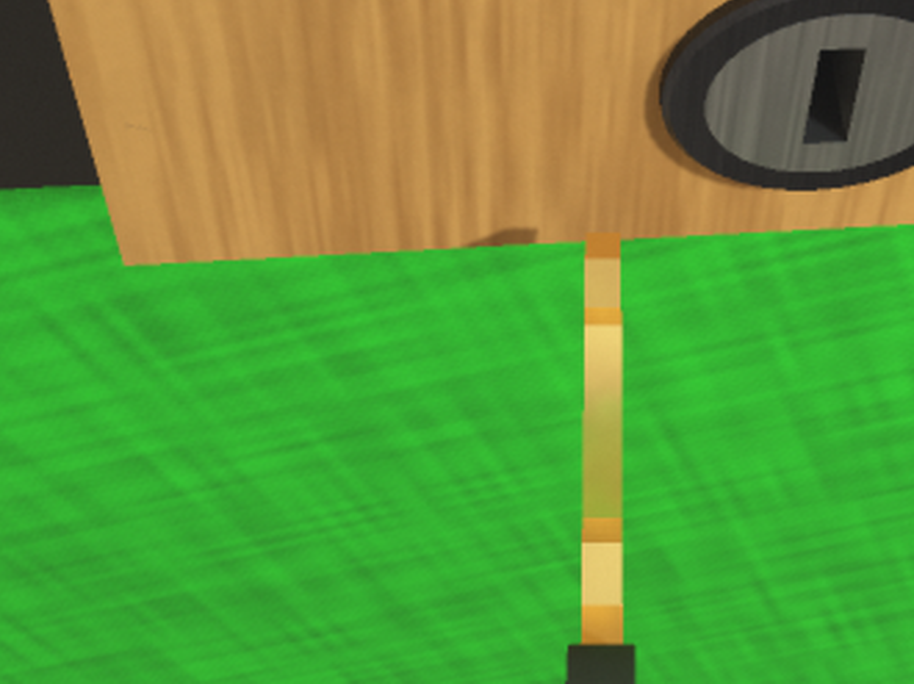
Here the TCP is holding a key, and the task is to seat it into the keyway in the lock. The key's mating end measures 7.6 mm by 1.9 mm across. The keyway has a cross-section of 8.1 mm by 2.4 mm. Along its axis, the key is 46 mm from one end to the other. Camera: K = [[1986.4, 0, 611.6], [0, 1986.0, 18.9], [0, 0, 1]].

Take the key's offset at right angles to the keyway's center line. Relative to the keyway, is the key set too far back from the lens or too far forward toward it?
Too far back from the lens, 6 mm.
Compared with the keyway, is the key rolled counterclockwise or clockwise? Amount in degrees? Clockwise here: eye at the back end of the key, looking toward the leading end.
Counterclockwise, 2°
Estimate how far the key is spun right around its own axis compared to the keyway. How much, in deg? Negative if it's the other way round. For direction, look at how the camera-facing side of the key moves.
-2
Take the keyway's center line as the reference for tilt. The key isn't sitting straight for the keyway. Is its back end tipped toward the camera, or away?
Toward
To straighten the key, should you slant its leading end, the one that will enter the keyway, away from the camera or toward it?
toward
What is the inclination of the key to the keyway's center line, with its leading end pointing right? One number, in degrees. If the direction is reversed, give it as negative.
+4
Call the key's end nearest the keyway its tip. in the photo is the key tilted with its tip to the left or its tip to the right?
right
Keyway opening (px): (833, 96)
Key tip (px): (603, 244)
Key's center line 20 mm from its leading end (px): (602, 583)
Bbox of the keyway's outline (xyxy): [802, 47, 866, 143]
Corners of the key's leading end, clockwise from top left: (585, 232), (620, 232), (620, 257), (586, 257)
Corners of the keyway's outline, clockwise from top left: (819, 49), (866, 47), (846, 141), (802, 143)
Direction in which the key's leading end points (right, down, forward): [0.00, -0.72, 0.69]
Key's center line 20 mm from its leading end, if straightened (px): (637, 596)
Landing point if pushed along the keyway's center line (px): (598, 199)
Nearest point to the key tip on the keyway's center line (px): (842, 142)
